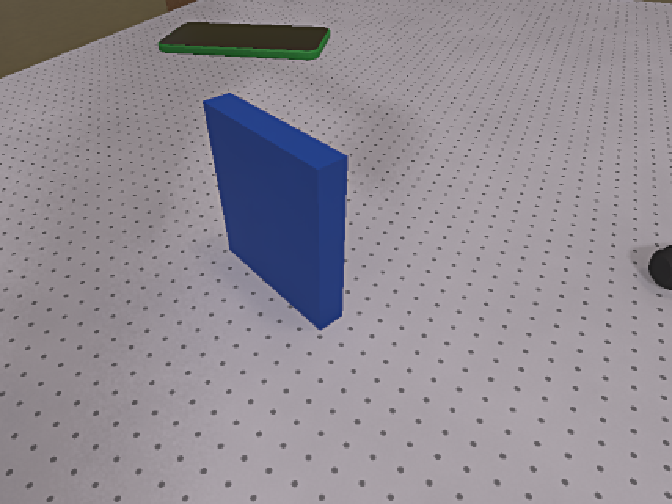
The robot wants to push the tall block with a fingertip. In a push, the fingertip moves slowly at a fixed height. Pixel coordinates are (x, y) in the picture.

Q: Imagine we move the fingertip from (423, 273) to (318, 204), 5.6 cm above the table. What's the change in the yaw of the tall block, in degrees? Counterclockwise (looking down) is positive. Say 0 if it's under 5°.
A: 0
